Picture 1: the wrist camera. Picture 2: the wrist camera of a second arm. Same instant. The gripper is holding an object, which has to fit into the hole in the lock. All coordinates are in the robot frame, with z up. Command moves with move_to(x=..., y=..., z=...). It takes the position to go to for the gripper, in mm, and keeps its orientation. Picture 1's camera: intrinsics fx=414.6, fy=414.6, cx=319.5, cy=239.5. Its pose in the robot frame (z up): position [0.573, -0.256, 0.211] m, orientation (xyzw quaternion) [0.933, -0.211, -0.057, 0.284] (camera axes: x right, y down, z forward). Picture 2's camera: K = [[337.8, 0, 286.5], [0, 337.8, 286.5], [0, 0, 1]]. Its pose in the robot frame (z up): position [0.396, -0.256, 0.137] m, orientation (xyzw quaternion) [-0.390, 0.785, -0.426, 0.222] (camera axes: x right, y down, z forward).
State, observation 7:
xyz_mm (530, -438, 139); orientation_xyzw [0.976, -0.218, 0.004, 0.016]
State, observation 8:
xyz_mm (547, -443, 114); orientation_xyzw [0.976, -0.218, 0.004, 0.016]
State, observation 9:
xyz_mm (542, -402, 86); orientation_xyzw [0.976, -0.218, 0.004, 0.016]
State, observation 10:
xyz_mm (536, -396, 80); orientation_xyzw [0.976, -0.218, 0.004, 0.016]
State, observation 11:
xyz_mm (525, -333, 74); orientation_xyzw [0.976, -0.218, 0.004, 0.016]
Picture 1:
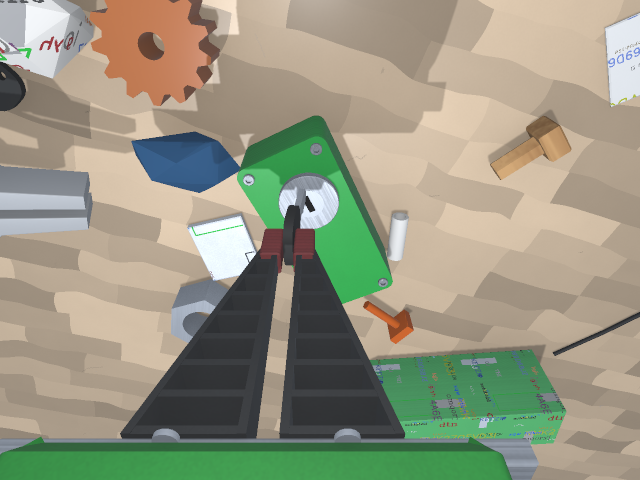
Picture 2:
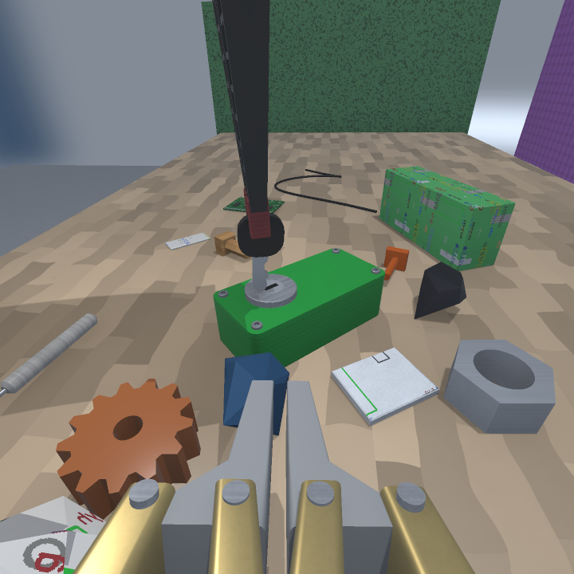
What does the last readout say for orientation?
[0.976, -0.218, 0.004, 0.016]

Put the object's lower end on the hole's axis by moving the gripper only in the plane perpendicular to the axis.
move_to(x=525, y=-339, z=74)
